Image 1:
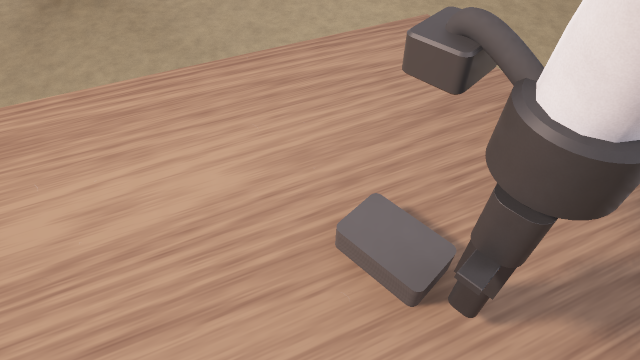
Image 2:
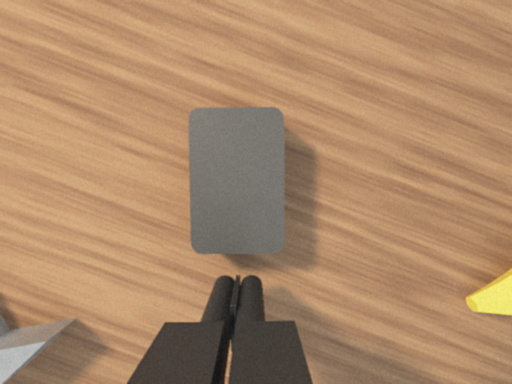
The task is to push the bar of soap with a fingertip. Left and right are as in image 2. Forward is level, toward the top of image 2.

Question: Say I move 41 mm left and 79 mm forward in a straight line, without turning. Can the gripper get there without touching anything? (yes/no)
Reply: no
